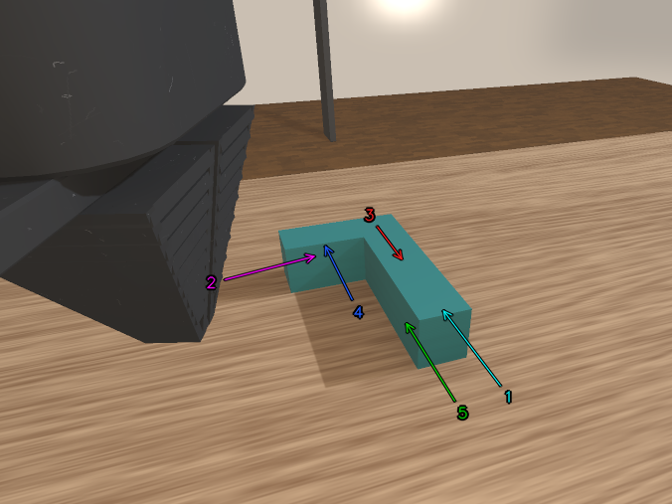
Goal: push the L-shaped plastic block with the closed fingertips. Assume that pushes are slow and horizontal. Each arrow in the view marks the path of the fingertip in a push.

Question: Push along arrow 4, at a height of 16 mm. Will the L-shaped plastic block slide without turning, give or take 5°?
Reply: No.
